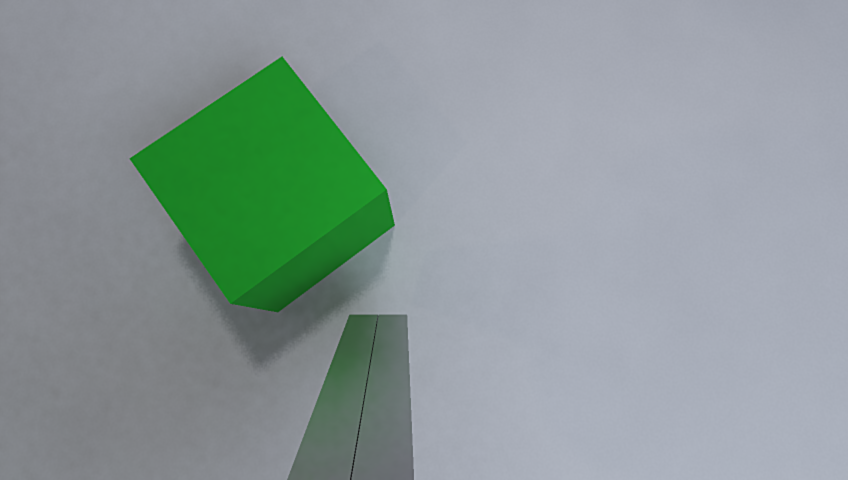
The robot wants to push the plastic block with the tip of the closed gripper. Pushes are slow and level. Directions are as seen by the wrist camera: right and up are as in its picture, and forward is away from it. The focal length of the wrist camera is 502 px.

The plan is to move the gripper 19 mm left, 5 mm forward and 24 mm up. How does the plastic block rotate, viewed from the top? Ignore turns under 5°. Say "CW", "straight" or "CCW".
straight
